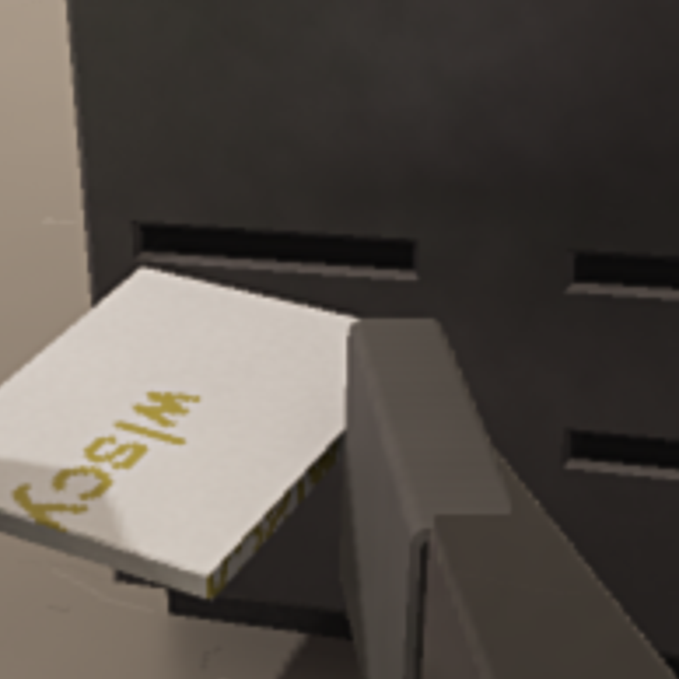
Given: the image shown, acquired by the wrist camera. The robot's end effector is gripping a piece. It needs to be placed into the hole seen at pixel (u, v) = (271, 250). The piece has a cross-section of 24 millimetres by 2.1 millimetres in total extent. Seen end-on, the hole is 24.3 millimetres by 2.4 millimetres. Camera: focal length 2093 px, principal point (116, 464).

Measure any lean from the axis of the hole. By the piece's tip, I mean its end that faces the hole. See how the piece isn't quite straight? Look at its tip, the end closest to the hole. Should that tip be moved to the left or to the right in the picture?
Left

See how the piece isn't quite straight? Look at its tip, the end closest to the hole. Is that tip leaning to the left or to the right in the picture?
Right

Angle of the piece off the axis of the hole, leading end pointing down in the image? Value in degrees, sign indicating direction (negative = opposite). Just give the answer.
-8

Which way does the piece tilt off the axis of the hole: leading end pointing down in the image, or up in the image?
up

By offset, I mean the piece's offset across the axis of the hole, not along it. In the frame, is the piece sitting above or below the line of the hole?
Above

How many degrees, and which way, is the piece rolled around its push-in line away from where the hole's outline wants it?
4° clockwise.

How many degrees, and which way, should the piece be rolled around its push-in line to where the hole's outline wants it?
4° counterclockwise.

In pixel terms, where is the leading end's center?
(281, 311)

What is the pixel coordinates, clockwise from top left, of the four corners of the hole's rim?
(137, 227), (411, 245), (412, 273), (139, 254)

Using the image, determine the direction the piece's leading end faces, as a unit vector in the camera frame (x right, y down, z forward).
[0.53, -0.50, 0.69]

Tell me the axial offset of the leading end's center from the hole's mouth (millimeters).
20.2 mm

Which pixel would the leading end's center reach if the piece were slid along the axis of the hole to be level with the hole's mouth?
(361, 224)

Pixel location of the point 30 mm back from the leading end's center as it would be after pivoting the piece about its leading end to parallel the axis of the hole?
(127, 482)

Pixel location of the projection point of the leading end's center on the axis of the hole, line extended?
(185, 338)
